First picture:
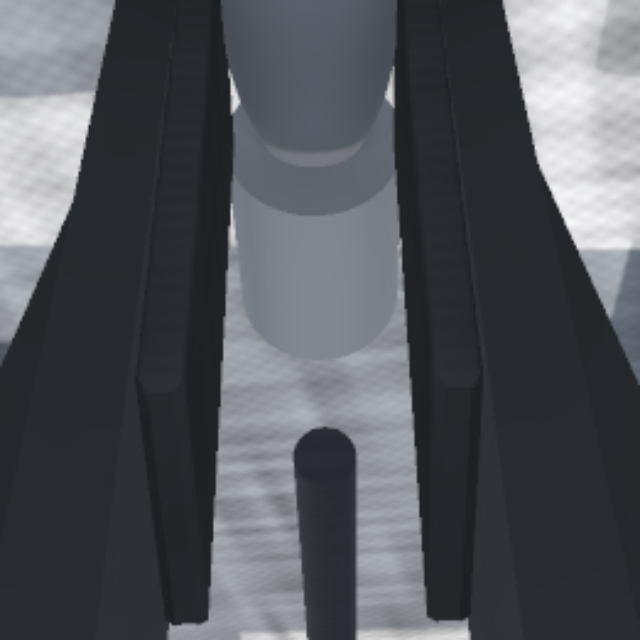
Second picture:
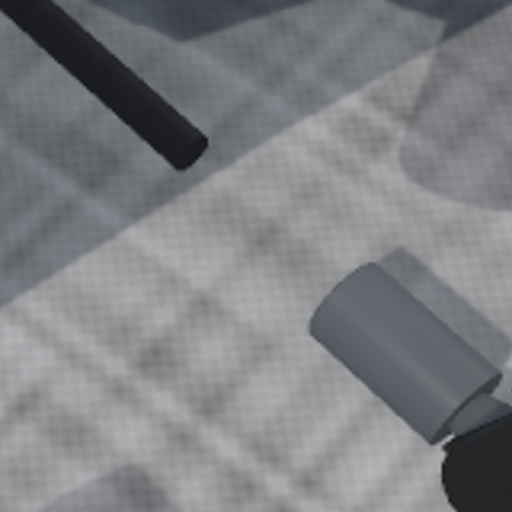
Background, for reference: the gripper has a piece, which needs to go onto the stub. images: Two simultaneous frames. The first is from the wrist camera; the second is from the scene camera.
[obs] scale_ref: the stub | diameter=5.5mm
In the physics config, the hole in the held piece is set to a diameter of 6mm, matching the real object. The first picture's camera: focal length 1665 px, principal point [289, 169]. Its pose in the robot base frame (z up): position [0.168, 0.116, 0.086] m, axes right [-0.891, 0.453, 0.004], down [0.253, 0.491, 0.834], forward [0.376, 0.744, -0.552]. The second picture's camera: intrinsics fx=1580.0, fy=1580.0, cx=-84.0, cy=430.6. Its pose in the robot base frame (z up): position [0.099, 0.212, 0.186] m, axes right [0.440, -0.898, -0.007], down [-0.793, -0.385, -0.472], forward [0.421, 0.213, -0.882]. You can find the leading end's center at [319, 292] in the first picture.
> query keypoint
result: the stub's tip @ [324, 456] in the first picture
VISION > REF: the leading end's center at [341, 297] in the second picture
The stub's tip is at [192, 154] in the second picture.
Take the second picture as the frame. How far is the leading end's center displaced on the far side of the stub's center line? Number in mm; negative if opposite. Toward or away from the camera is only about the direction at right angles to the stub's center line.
1.2

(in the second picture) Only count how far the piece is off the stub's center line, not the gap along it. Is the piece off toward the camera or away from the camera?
away from the camera
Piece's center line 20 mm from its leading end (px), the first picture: [314, 140]
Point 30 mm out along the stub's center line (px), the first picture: [318, 286]
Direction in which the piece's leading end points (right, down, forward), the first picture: [0.03, 0.55, 0.83]
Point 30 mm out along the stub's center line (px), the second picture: [366, 310]
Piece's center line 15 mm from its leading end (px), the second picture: [434, 380]
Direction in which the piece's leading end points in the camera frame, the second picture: [-0.63, -0.68, 0.37]
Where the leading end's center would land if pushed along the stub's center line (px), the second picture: [190, 161]
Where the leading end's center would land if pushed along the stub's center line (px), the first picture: [325, 440]
